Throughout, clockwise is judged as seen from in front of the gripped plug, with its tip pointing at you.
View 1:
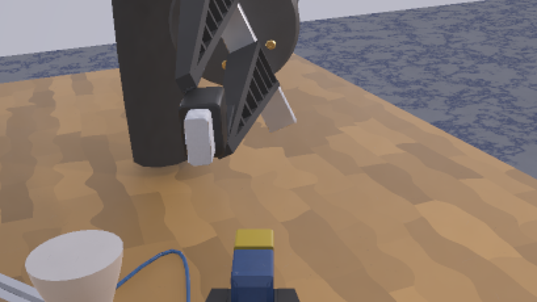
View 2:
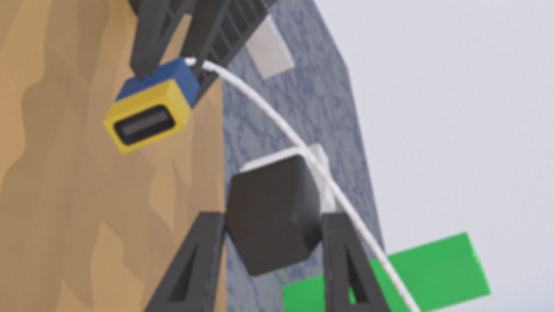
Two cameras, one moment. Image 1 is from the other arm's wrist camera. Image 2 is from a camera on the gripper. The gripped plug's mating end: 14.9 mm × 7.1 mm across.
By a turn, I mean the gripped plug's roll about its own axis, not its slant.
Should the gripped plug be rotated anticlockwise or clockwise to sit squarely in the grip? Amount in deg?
21.4 degrees anticlockwise
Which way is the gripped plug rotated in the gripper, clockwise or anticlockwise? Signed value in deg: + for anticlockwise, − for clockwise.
-21.4
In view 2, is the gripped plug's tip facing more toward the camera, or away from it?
Away
